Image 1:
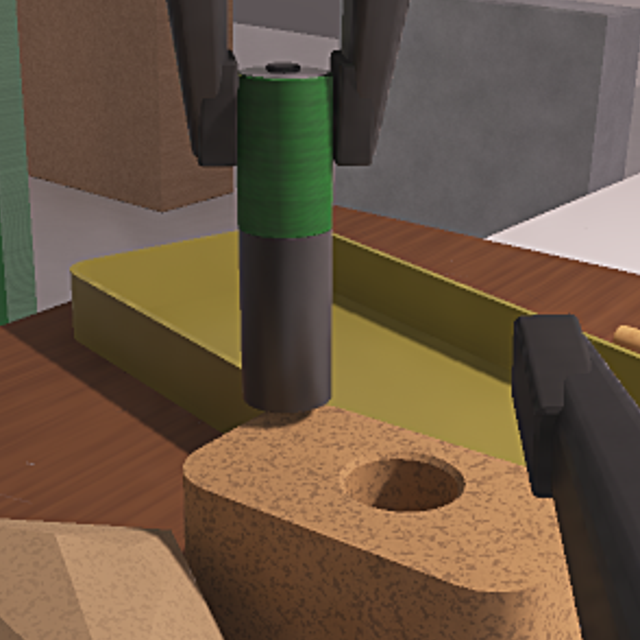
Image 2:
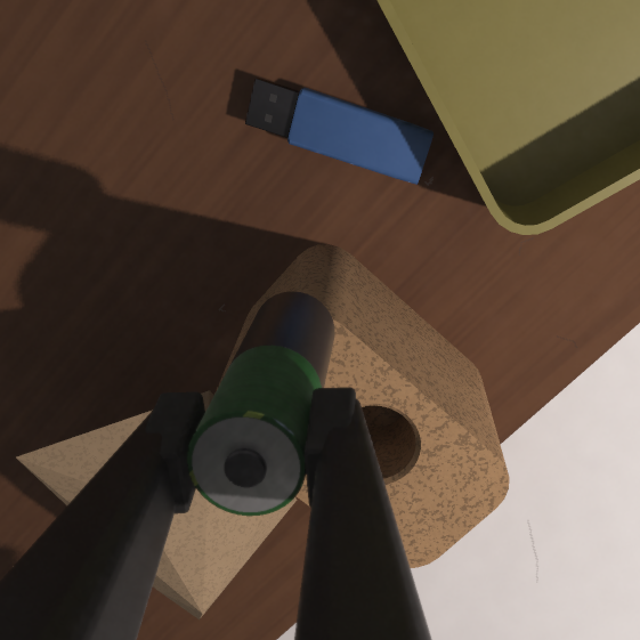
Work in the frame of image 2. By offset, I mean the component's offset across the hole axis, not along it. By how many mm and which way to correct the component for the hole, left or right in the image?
21.4 mm right

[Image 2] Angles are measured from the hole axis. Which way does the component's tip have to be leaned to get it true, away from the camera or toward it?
Toward

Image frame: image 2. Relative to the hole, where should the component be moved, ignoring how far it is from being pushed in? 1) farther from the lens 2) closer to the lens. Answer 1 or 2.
1
